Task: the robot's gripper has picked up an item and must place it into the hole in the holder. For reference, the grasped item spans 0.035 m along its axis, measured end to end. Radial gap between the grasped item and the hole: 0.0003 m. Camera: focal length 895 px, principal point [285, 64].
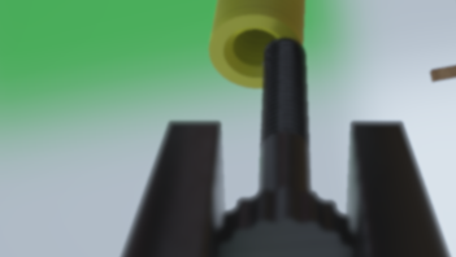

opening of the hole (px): [255, 53]
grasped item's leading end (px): [285, 54]
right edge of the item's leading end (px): [306, 56]
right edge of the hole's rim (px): [280, 55]
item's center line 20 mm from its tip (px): [284, 162]
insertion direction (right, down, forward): [0.04, -0.63, 0.78]
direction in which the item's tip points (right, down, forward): [0.00, -0.52, 0.85]
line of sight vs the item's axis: 30.7 degrees
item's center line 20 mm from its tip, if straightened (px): [275, 183]
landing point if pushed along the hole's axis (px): [285, 47]
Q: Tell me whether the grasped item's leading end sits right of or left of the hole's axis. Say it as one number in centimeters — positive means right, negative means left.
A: 0.3
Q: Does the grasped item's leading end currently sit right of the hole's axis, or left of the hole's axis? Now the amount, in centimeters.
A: 0.3 cm right
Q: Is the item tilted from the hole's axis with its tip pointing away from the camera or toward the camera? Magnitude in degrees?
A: 8.0 degrees away
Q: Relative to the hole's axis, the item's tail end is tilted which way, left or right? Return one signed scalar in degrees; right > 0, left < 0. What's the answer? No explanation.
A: 1.8
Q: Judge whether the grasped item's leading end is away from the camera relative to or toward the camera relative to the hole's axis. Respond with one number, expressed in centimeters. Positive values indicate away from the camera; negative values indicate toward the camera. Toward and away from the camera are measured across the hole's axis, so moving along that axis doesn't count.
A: -0.1
